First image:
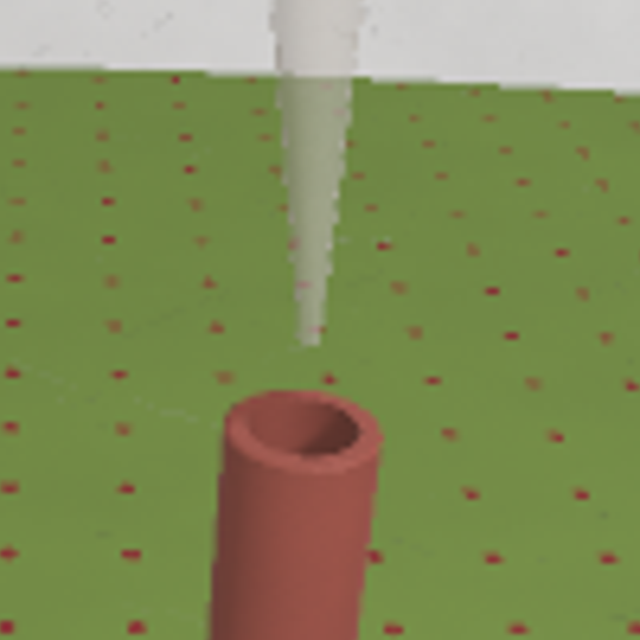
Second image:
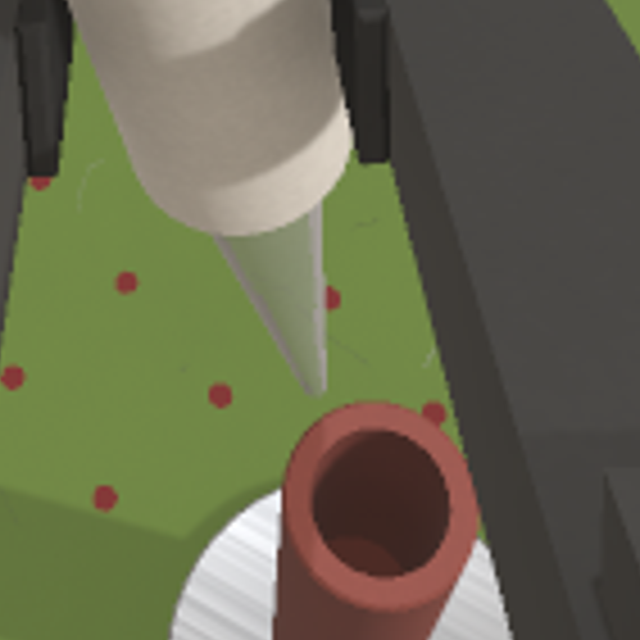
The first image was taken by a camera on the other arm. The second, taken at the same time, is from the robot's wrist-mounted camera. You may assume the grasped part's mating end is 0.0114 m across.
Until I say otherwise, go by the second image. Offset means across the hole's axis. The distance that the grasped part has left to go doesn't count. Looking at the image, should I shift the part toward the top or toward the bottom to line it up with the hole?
Shift it toward the bottom of the image.
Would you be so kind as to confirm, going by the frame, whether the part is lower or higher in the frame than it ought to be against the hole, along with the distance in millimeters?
Higher, 9.1 mm
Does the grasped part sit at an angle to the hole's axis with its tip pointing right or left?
Right
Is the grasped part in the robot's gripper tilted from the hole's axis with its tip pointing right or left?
Right
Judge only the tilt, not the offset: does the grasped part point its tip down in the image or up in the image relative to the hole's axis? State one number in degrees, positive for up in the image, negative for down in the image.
-6
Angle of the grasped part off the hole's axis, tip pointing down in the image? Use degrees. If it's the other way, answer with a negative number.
6
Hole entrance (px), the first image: (303,426)
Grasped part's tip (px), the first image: (309,343)
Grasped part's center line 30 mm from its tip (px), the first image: (314,91)
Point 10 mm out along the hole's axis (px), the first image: (311,349)
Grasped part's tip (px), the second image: (314,384)
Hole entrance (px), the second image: (379,501)
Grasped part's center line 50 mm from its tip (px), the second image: (234,110)
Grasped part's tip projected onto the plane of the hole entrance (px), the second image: (312,400)
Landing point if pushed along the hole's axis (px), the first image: (305,381)
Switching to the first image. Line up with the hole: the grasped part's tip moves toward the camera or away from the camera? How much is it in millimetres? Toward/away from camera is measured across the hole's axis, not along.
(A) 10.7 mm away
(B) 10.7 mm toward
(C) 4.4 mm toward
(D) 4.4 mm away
B
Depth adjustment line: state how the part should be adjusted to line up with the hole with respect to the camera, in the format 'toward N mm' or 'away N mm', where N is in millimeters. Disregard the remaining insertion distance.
toward 10.7 mm
